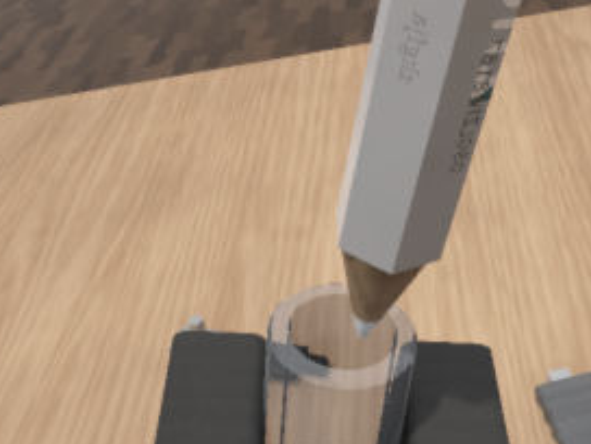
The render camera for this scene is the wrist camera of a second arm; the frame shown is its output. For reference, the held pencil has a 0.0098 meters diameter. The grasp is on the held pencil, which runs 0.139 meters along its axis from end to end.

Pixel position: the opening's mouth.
x=343, y=329

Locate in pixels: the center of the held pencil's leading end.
x=362, y=333

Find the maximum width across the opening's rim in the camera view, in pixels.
110 px

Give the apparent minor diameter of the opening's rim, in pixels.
75 px

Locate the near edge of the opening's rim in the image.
x=337, y=369

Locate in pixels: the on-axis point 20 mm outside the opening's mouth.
x=364, y=146

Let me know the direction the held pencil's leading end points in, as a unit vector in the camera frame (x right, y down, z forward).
[-0.16, 0.81, 0.56]

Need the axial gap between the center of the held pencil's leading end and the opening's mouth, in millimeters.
1.6 mm

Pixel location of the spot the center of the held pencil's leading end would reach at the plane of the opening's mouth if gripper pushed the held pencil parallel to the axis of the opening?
x=360, y=346

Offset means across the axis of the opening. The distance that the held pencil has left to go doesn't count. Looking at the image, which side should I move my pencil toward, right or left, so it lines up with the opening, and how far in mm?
Left, 1.8 mm

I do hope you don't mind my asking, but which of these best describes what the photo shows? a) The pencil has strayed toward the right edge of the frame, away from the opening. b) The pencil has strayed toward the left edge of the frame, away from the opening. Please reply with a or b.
a

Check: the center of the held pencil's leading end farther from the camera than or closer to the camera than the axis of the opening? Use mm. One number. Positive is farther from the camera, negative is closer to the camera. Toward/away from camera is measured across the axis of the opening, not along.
-2.0

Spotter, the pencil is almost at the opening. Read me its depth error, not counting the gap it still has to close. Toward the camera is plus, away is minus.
+2.0 mm

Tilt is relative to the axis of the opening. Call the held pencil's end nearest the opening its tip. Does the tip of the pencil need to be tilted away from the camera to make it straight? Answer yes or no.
no

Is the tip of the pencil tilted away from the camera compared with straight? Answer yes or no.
yes

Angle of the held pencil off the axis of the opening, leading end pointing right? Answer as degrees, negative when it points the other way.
-5

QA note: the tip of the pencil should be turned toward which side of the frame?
Right
